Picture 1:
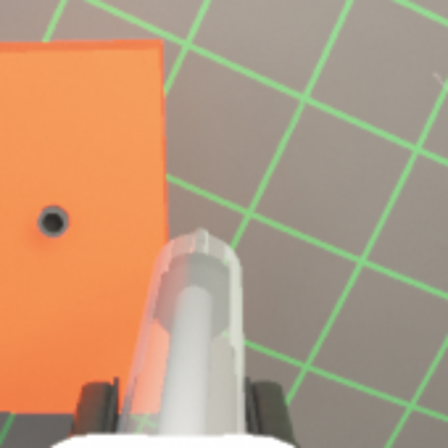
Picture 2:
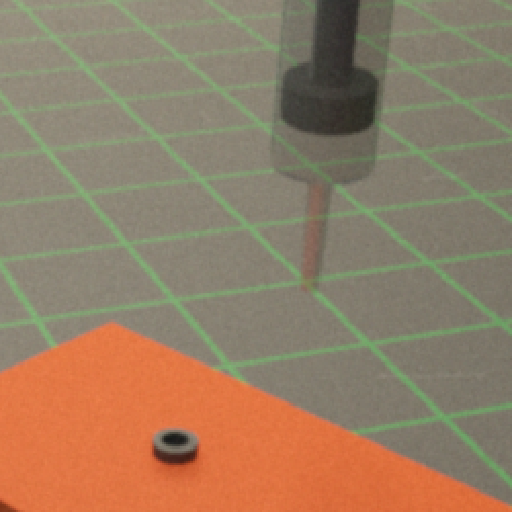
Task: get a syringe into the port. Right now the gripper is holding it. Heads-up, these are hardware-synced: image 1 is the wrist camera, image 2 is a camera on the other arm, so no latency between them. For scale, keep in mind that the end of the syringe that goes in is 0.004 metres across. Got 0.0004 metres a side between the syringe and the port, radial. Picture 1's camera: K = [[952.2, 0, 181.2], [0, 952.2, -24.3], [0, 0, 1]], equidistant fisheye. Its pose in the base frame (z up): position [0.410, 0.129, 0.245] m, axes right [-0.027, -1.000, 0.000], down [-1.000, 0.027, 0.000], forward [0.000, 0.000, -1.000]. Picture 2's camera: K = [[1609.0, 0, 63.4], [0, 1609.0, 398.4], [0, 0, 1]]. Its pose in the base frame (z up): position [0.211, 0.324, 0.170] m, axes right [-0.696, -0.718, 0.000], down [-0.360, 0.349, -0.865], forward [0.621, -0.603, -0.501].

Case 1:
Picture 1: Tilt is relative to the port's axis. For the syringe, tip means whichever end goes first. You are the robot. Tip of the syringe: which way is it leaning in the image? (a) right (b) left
a
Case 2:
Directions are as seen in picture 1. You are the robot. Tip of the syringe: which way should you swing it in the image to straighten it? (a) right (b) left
b
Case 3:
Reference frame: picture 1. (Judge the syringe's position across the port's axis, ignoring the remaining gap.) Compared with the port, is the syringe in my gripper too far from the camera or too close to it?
It's too close to the camera.
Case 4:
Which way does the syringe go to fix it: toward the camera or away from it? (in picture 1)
Away from the camera, 9.0 mm.
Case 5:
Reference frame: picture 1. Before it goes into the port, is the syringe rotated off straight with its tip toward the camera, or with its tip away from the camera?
It's rotated with its tip toward the camera.
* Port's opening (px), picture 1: (52, 222)
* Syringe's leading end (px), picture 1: (200, 235)
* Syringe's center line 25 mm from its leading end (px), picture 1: (196, 278)
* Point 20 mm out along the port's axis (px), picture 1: (39, 247)
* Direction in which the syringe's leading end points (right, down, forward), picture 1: [0.05, -0.06, 1.00]
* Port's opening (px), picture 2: (175, 439)
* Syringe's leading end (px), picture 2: (309, 287)
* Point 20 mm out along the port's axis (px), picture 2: (179, 327)
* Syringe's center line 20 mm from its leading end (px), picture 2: (320, 178)
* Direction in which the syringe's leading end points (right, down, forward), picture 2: [0.00, 0.83, 0.56]
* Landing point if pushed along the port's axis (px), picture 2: (302, 367)
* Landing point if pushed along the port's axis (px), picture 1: (199, 217)
